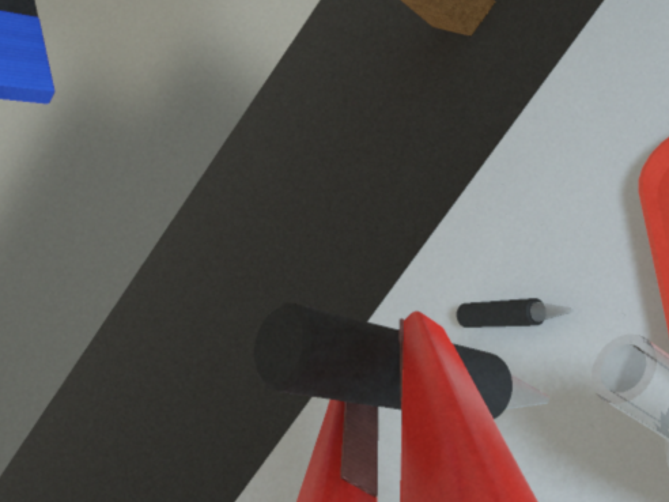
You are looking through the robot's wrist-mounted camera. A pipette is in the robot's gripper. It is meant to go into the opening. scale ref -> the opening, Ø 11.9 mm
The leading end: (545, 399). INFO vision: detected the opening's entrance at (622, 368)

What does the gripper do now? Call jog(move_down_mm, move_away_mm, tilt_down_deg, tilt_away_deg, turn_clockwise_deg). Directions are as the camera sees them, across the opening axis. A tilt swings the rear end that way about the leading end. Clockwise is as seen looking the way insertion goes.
jog(-15.5, -9.0, -10, 16, 0)
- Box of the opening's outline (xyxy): [600, 344, 646, 392]
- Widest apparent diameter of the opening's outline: 52 px
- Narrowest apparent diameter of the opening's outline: 41 px
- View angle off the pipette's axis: 32.5°
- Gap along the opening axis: 5.8 mm
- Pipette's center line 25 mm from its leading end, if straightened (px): (471, 355)
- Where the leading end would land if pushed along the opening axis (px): (561, 408)
